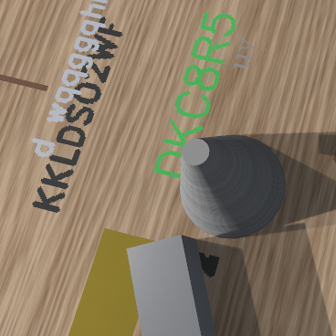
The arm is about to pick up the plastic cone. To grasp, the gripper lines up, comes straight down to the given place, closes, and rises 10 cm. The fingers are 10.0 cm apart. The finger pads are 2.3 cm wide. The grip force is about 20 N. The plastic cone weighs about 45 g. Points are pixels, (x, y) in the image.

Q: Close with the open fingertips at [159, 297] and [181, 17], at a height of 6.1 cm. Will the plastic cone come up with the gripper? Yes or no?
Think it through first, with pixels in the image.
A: Way in: clear.
The fingers overlap it by 0.7 cm from their tips.
Width at the pads: 1.2 cm
Once gripped, the pads press on it about 15° from head-on.
Weight: about 45 g
Center of mass: [223, 177], 0.3 cm horizontally from the middle of where it's gripped
The pads can hold that.
Answer: Yes
